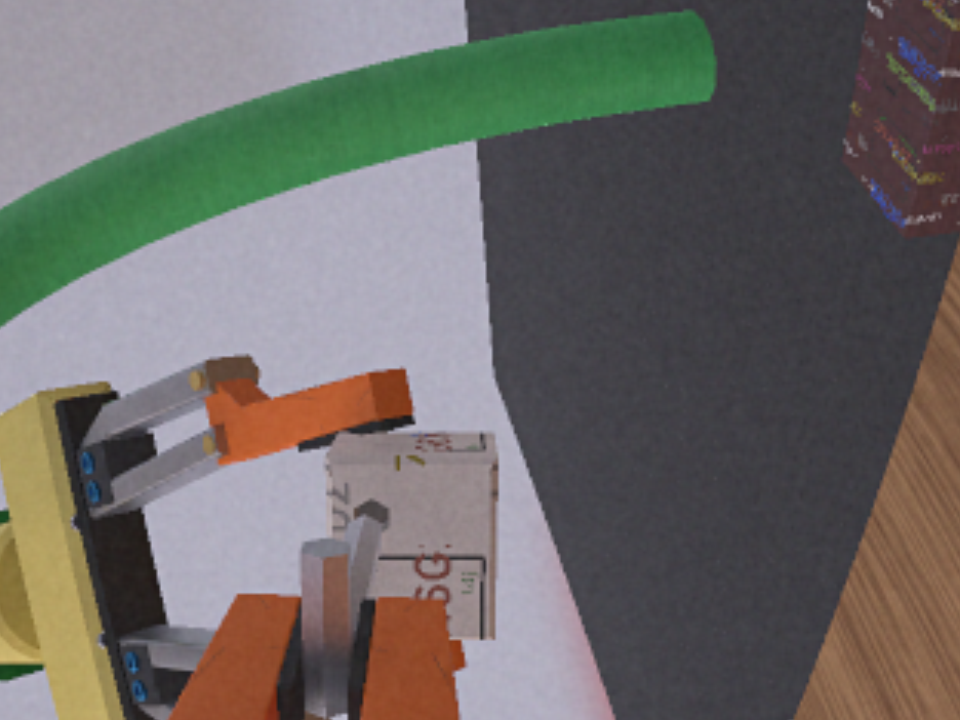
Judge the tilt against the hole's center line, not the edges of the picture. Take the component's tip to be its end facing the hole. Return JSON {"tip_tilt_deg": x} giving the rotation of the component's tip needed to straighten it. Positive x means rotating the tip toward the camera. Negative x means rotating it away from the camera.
{"tip_tilt_deg": -6}
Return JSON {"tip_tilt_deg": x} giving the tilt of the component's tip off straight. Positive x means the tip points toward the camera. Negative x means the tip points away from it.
{"tip_tilt_deg": 6}
